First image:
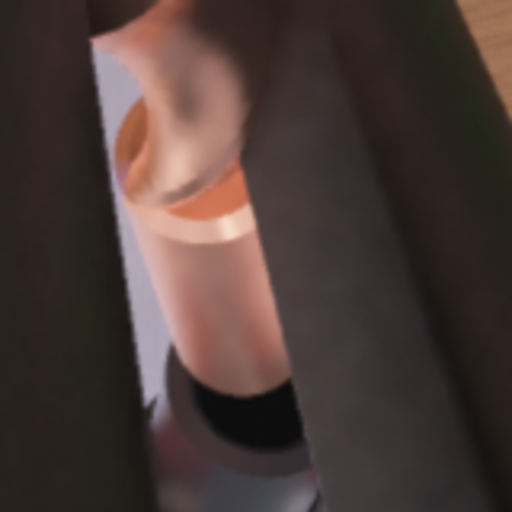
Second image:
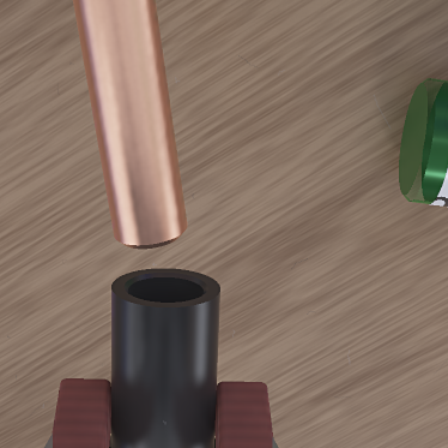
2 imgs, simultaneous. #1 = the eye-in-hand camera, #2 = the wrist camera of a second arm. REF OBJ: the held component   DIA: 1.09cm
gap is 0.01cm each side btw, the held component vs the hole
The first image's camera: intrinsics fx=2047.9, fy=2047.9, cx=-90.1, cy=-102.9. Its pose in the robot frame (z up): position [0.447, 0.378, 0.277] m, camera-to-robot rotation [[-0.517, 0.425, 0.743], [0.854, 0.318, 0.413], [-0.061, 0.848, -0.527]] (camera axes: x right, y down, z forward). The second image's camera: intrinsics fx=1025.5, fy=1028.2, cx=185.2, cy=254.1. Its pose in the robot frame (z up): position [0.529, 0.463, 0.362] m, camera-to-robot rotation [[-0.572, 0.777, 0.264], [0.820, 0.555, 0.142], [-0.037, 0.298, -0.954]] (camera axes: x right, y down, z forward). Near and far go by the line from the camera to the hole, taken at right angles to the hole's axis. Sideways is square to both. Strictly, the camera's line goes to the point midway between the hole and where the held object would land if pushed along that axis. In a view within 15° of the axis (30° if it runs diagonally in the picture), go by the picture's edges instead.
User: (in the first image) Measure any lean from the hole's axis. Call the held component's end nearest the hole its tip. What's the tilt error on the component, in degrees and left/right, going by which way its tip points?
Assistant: 7° right
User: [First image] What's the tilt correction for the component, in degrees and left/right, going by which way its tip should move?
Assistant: 7° left
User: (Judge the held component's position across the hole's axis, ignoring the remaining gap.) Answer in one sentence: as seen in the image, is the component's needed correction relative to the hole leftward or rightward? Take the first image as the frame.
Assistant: Its needed correction is rightward.
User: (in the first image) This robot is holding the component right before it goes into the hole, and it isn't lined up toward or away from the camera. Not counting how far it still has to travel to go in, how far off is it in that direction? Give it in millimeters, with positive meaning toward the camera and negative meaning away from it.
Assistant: -1 mm
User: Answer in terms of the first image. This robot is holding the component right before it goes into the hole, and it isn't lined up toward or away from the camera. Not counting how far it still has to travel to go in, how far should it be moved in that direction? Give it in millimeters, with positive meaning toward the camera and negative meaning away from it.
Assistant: +1 mm
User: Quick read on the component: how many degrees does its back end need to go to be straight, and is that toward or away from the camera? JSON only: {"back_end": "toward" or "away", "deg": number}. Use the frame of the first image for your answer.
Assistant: {"back_end": "away", "deg": 8}
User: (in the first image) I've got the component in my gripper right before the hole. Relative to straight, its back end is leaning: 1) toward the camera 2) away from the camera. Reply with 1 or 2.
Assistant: 1
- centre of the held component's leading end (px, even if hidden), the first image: (241, 329)
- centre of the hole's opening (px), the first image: (262, 380)
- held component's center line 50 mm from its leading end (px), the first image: (195, 127)
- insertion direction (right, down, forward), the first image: [0.04, 0.50, 0.86]
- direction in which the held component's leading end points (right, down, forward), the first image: [0.20, 0.42, 0.88]
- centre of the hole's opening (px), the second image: (166, 286)
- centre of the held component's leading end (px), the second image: (151, 236)
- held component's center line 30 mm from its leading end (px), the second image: (119, 32)
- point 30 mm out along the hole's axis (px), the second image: (170, 82)
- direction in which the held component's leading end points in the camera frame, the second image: [0.13, 0.91, 0.40]
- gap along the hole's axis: 0.007 m
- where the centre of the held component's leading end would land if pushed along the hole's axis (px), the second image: (151, 281)
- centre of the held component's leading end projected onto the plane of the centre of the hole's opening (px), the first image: (233, 356)
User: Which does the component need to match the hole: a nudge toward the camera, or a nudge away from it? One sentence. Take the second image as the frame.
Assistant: It needs a nudge toward the camera.
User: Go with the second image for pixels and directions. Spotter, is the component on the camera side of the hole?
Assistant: No
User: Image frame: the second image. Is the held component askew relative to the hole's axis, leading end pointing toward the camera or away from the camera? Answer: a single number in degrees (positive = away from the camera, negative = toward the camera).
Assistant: +5
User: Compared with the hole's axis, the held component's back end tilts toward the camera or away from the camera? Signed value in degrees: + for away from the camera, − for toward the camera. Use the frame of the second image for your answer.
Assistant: -5
